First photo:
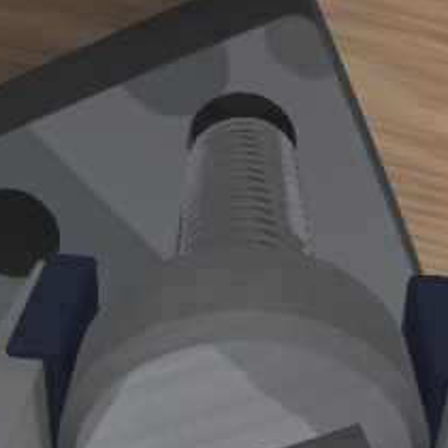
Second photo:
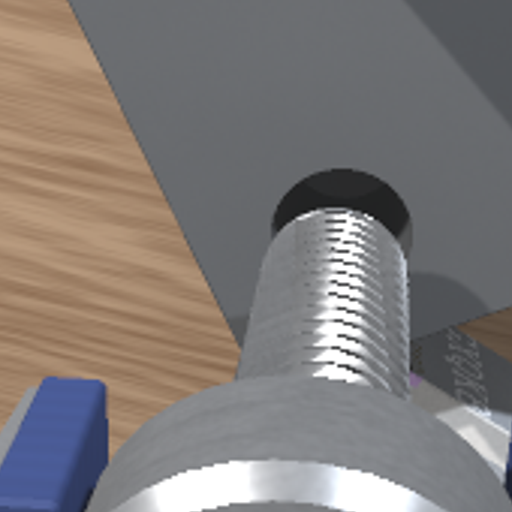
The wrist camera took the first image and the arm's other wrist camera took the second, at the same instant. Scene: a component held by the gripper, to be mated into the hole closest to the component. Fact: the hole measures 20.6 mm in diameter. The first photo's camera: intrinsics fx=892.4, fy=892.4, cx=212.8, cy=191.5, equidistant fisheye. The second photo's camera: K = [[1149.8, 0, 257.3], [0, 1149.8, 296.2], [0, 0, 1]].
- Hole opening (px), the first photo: x=241, y=144
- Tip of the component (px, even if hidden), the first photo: x=243, y=167
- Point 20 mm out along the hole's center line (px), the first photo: x=238, y=188
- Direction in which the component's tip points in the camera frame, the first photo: [0.03, -0.42, 0.91]
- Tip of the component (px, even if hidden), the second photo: x=335, y=272
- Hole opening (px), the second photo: x=341, y=236
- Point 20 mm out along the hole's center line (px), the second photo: x=338, y=294
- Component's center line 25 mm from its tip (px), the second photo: x=325, y=359
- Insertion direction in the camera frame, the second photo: [0.08, -0.42, 0.90]
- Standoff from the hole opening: 12.1 mm
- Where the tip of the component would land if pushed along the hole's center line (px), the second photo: x=337, y=239
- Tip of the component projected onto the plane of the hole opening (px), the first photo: x=245, y=141

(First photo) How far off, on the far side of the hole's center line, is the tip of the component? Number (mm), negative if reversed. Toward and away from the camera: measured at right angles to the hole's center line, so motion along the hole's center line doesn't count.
-0.6

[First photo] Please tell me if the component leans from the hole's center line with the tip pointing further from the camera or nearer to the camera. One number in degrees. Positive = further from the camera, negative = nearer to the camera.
0.0
